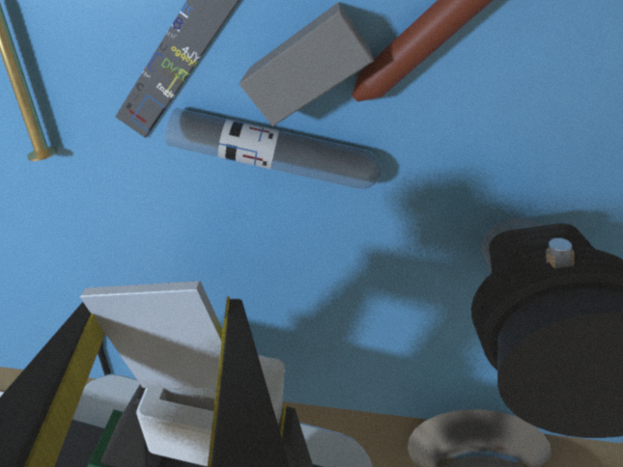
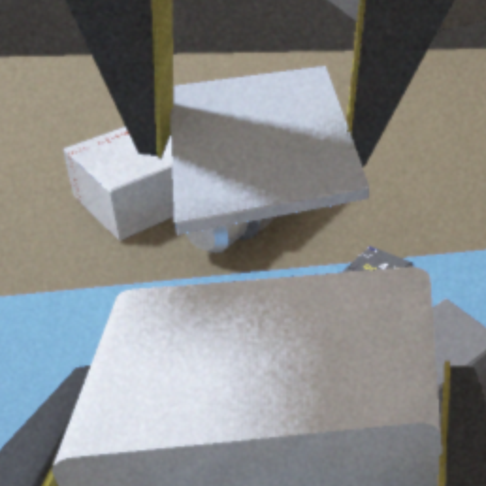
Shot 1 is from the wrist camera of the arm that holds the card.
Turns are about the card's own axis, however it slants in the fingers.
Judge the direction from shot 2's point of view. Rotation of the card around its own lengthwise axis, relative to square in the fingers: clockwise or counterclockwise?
counterclockwise

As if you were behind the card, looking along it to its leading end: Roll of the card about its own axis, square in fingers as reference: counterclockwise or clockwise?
clockwise

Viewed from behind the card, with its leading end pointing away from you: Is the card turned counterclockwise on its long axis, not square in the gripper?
no

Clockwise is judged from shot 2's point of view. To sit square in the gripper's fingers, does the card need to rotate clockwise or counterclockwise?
clockwise

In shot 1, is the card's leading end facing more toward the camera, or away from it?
away
